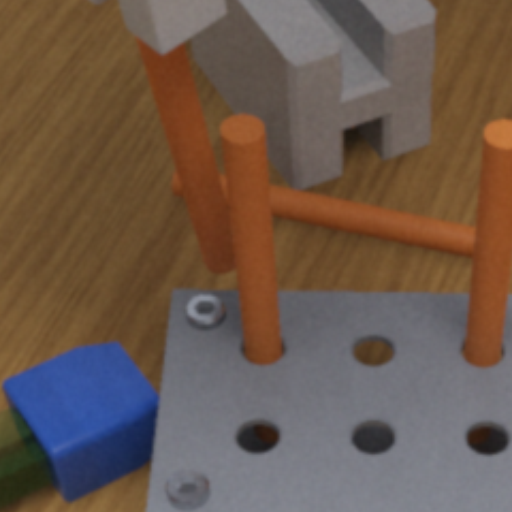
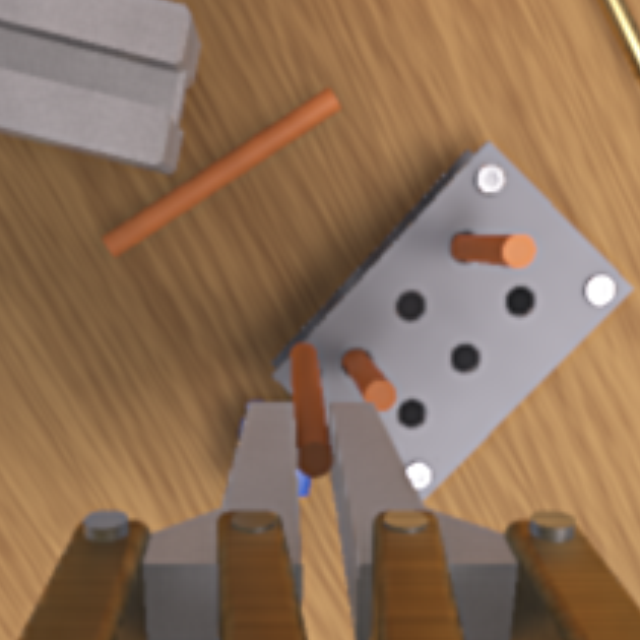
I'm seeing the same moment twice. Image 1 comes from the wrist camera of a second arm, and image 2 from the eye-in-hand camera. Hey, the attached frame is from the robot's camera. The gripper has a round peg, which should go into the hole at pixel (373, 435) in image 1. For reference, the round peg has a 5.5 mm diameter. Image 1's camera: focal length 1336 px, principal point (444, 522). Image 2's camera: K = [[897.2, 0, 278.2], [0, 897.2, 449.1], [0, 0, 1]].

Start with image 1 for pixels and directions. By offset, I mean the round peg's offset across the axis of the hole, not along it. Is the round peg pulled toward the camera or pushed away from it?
pushed
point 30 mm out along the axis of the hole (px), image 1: (374, 288)
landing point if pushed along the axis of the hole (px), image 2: (302, 350)
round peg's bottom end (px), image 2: (303, 355)
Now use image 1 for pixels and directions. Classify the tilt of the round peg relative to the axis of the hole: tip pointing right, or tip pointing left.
right
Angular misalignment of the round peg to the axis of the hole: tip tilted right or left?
right
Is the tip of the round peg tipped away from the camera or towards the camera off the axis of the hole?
away
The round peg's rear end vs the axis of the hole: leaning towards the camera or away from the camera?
towards
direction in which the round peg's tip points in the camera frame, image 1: [0.05, 0.50, 0.87]
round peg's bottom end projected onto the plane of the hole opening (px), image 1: (227, 295)
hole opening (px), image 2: (465, 358)
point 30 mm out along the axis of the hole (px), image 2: (500, 380)
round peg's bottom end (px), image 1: (222, 259)
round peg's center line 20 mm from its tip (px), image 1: (194, 162)
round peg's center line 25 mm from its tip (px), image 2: (307, 389)
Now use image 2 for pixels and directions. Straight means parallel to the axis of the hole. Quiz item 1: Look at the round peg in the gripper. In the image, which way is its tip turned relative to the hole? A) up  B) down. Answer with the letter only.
A
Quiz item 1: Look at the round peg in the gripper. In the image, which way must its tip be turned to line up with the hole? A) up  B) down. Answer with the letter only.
B
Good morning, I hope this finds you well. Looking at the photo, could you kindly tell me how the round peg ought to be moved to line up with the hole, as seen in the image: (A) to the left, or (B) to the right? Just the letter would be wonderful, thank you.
B
